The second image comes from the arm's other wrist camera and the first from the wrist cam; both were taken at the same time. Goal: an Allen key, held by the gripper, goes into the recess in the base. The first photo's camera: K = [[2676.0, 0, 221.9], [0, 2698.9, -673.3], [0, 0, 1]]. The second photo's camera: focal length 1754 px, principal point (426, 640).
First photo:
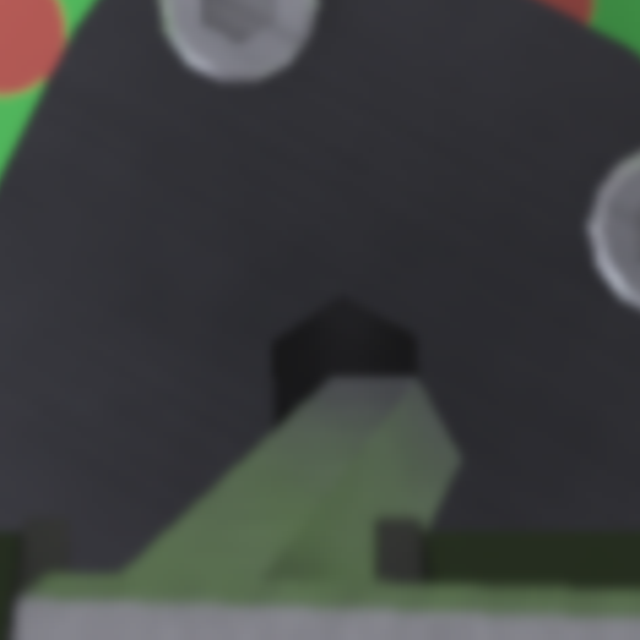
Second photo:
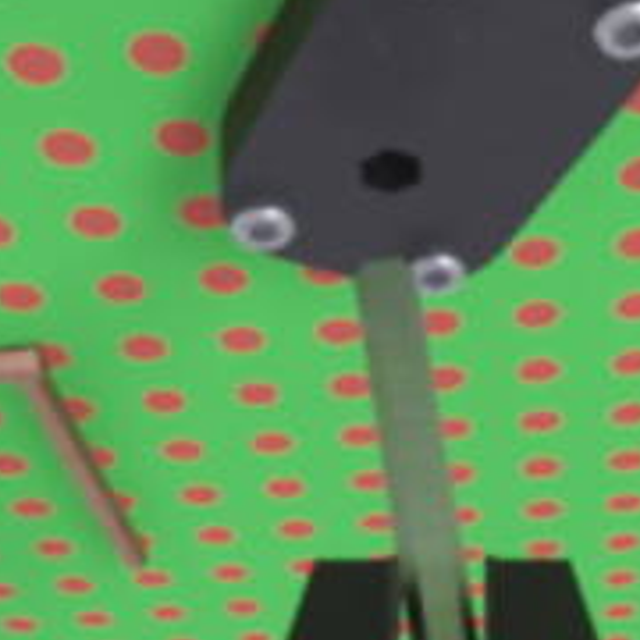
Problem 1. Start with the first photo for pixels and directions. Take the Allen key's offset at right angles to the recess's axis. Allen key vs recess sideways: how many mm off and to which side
1 mm, right

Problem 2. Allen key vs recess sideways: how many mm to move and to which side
1 mm, left

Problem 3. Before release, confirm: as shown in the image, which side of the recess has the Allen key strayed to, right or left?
Right

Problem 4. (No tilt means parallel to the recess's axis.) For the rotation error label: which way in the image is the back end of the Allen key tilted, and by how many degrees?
Left, 6°

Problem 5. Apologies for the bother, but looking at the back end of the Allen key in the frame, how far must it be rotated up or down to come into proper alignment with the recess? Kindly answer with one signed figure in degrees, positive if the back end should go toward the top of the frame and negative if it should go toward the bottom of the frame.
-3°

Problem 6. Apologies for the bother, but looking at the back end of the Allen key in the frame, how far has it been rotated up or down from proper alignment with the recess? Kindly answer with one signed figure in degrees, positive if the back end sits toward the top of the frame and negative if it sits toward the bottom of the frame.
+3°

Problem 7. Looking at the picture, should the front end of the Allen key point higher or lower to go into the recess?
higher
